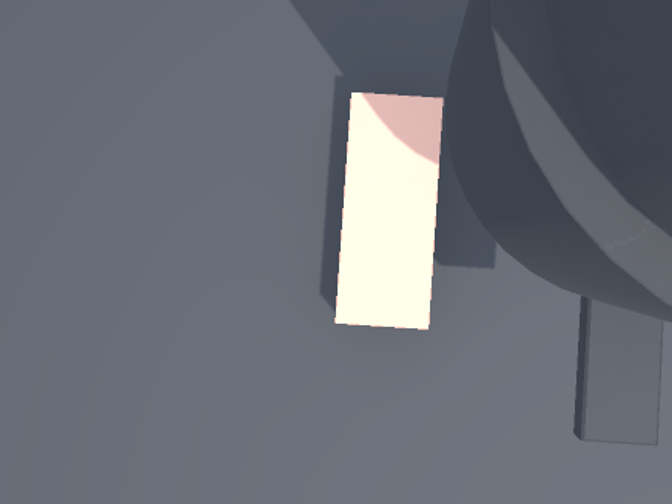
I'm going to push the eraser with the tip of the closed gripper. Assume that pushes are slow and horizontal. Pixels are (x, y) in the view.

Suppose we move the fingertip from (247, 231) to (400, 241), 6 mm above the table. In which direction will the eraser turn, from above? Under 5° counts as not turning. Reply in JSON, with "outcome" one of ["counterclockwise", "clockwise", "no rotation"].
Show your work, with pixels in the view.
In the view, it goes mostly right.
The center of mass is at (390, 210).
The push's line passes below the center of mass.
Pushing right, below the center of mass, turns it counterclockwise.
Answer: {"outcome": "counterclockwise"}
